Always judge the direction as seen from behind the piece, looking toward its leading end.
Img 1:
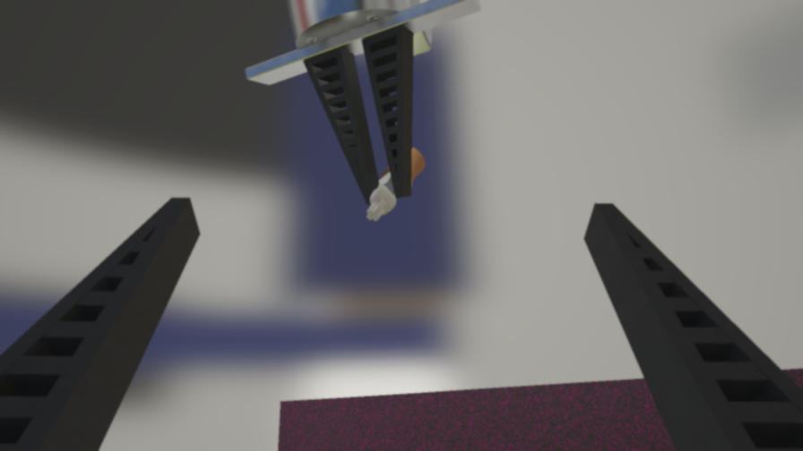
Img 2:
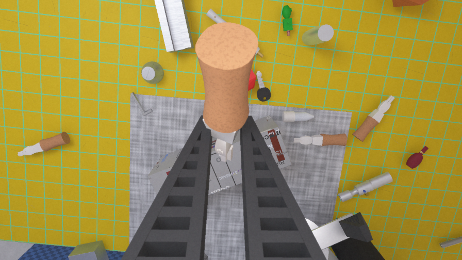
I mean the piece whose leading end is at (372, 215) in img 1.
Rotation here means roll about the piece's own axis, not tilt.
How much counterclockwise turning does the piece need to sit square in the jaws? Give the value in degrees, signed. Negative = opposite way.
24

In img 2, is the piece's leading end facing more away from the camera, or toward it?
Away

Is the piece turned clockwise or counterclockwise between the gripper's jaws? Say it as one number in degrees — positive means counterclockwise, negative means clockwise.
-24
